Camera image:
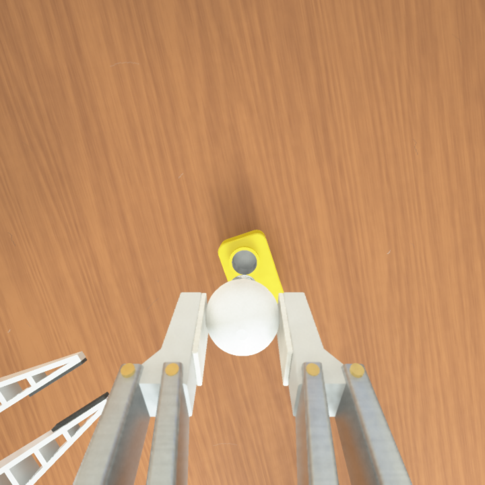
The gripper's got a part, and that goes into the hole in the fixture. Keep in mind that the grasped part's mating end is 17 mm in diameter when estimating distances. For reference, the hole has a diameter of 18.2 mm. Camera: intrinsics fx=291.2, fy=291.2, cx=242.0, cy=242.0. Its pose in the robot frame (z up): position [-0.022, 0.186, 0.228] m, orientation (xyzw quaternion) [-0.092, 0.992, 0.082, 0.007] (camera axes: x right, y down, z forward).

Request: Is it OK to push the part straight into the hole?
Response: Not yet. Swing the part's tail end 2 degrees up in the image, pivoting on its leading end. Move the part 5.9 mm up in the image. Then guide it straight in.
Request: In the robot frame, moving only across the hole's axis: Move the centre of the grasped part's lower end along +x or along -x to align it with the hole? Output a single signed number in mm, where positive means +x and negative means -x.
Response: 1.3
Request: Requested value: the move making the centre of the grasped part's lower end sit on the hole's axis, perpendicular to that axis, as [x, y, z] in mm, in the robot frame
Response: [1.3, -5.8, 0.0]
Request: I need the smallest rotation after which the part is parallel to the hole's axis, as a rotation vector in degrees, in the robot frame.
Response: [2, 1, 0]
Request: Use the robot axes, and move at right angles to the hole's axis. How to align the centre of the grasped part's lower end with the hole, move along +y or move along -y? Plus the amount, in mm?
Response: -y, 5.8 mm
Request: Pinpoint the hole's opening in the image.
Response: (244, 262)
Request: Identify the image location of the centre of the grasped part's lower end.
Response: (243, 287)
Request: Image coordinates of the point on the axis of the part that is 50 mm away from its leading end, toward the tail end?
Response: (242, 329)
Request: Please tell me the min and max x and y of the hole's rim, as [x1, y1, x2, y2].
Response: [231, 250, 257, 274]
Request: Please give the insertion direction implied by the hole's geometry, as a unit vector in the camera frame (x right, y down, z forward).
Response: [0.03, -0.16, 0.99]
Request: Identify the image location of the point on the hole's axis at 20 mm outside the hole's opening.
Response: (243, 269)
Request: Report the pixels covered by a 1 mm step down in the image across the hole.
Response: 1.4
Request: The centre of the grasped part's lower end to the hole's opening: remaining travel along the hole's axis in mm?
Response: Unclear from nearly end-on: probably 37 to 59 mm. A look from the side would settle it.
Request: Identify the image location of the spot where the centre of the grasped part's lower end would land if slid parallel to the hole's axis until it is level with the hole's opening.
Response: (244, 270)
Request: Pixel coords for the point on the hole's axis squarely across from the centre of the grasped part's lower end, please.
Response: (242, 278)
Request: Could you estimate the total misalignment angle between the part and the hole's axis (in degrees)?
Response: 2 degrees
